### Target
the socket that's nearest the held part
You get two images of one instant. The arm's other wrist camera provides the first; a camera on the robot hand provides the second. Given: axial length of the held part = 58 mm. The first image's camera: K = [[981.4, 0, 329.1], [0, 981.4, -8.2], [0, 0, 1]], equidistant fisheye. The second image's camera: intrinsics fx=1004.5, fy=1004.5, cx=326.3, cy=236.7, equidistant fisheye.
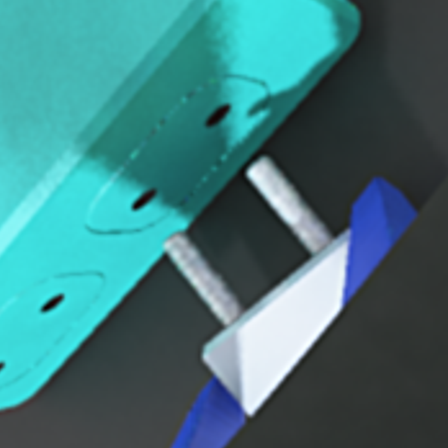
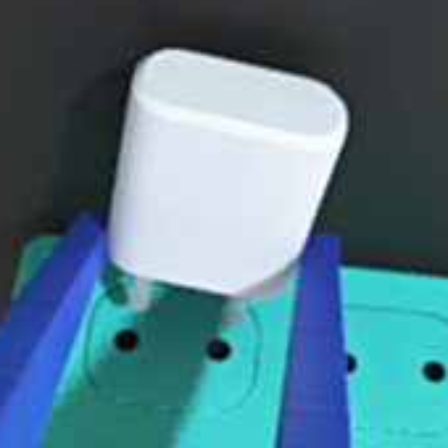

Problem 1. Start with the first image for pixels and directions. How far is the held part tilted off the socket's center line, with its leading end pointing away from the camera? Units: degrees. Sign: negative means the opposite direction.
-10
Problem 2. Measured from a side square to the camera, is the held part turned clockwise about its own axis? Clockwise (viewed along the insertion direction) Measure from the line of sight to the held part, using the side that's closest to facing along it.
No
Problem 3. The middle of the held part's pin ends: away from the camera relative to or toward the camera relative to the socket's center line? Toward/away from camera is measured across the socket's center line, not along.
Away
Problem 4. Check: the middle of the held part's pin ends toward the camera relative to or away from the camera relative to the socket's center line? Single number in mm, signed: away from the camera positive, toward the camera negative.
+3.9
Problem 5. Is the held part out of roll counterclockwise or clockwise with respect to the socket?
Clockwise
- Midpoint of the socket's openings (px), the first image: [180, 158]
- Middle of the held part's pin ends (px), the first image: [212, 200]
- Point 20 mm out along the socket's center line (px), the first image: [260, 249]
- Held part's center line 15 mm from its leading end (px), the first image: [271, 273]
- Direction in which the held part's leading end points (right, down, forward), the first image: [-0.64, -0.73, 0.24]
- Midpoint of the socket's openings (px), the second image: [172, 345]
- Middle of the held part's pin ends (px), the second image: [184, 313]
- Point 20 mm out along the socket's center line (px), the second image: [174, 296]
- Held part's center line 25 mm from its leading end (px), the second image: [205, 231]
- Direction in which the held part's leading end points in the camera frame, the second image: [-0.26, 0.65, 0.71]
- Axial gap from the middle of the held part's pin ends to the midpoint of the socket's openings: 7.6 mm
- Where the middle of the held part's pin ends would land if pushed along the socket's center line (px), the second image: [183, 331]
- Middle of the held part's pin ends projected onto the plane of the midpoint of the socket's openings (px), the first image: [183, 167]
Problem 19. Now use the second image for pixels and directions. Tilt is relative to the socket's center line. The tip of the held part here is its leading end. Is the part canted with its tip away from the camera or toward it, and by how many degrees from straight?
Tip toward the camera, 8°
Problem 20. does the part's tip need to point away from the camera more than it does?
yes
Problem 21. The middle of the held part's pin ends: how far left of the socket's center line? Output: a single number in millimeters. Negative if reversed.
-2.0
